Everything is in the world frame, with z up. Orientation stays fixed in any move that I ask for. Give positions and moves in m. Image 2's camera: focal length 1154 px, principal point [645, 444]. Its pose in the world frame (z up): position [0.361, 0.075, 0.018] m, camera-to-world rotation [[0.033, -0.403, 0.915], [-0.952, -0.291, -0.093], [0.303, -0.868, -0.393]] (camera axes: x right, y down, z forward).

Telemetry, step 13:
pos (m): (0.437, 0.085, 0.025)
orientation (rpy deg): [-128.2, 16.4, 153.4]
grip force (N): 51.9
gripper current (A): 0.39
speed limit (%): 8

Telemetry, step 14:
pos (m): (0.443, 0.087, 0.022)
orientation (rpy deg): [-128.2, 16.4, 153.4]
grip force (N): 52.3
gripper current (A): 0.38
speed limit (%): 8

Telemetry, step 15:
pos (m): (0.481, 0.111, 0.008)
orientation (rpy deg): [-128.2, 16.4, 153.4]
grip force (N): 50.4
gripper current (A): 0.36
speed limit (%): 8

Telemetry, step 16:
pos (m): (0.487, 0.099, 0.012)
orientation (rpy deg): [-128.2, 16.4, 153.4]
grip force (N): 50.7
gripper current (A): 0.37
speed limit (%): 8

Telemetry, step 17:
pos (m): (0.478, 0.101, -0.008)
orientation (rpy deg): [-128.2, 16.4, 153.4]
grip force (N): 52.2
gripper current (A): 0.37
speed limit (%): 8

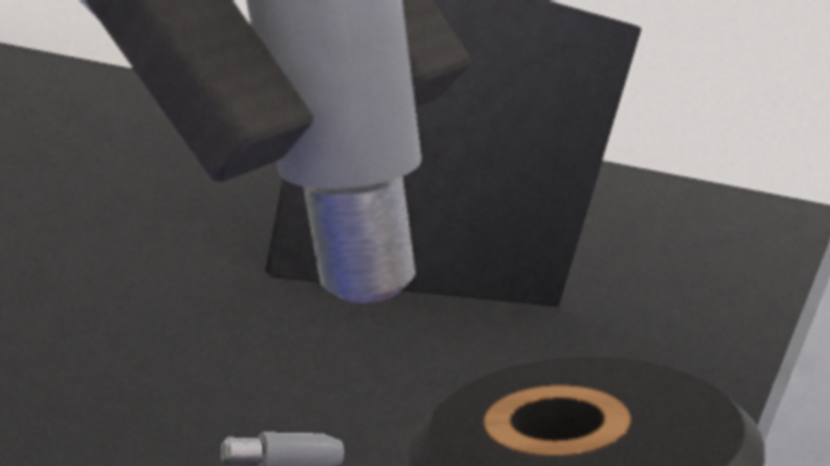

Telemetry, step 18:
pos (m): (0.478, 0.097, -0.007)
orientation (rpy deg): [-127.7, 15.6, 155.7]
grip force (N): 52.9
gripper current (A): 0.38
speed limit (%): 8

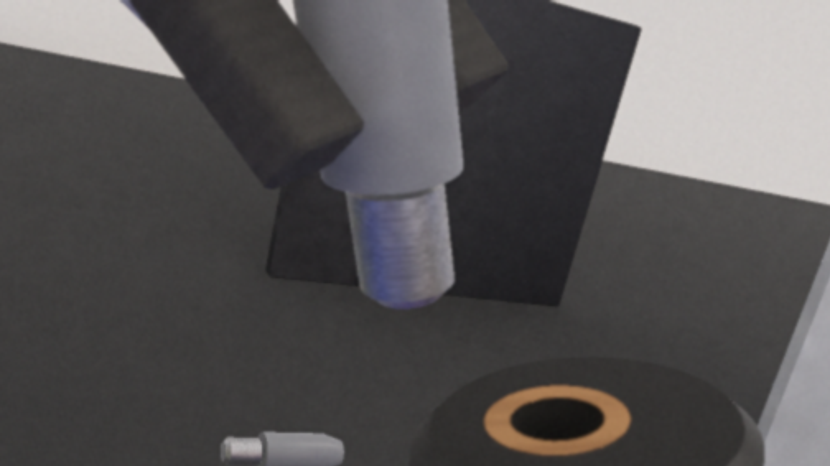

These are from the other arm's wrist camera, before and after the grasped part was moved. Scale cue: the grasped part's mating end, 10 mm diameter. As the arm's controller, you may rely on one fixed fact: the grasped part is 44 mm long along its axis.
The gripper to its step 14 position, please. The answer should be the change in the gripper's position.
(-0.035, -0.010, 0.029)
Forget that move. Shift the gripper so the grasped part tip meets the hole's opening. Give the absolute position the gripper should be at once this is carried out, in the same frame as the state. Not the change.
(0.471, 0.078, -0.013)
